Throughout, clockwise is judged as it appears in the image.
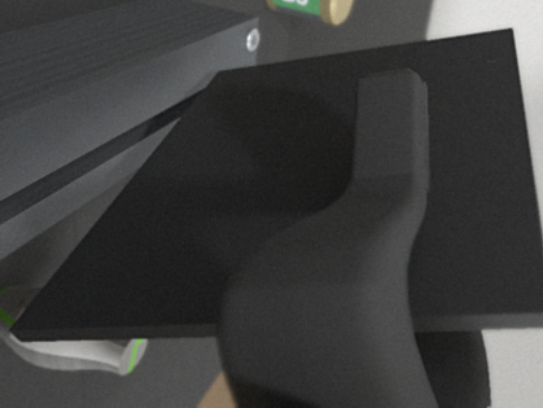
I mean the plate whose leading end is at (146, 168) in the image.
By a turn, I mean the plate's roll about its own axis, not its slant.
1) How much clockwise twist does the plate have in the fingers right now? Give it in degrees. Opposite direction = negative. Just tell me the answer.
27
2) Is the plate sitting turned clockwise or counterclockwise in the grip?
clockwise
